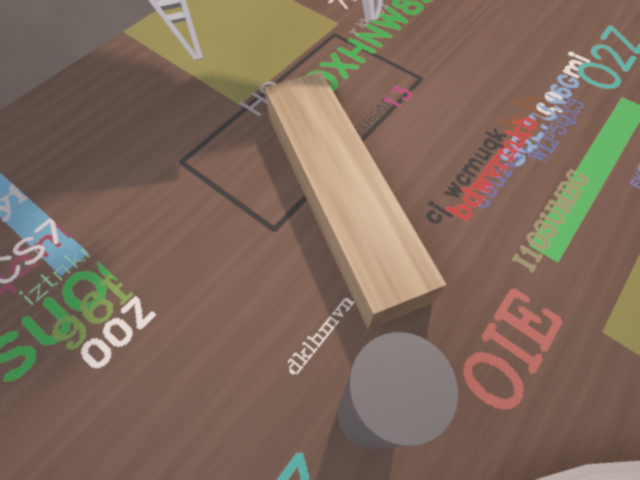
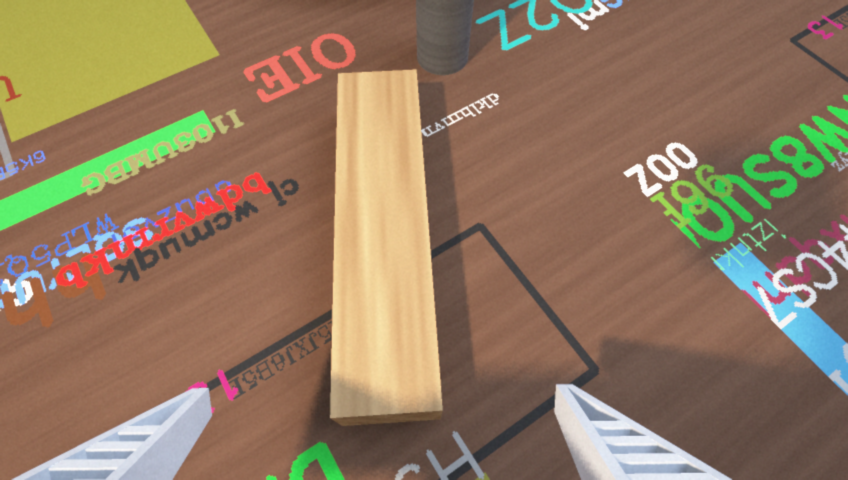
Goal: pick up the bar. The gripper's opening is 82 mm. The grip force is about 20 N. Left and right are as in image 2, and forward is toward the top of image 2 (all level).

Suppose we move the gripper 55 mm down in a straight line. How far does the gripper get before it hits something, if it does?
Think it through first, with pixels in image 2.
Path of the gripper's tip: (382, 400) to (395, 424)
Height above the table: 46 mm to -9 mm
After 45 mm, a finger hits the table at (266, 432).
Answer: About 45 mm
